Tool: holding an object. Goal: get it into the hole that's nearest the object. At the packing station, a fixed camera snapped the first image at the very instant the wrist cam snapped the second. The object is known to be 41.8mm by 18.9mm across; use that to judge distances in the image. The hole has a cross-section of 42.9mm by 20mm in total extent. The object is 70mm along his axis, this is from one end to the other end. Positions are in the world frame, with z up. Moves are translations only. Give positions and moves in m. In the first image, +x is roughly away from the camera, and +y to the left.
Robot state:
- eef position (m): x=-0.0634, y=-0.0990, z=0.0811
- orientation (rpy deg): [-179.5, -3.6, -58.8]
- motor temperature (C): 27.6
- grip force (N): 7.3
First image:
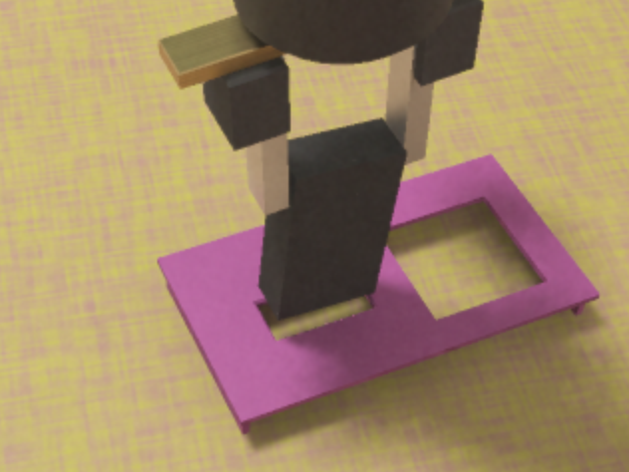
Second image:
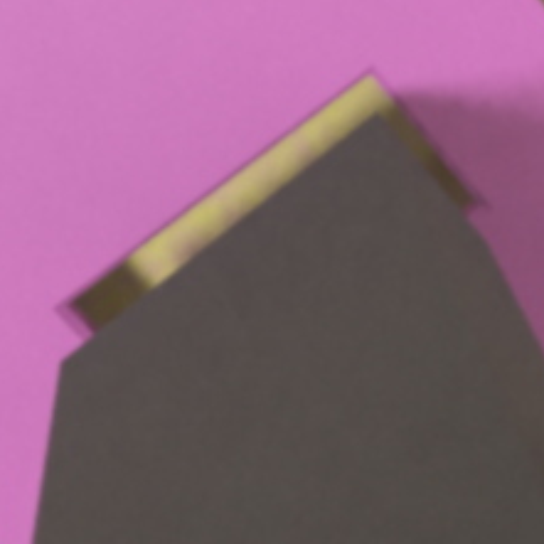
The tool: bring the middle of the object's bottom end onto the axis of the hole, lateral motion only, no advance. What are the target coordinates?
x=-0.0634, y=-0.0990, z=0.0811

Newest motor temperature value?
27.6 C
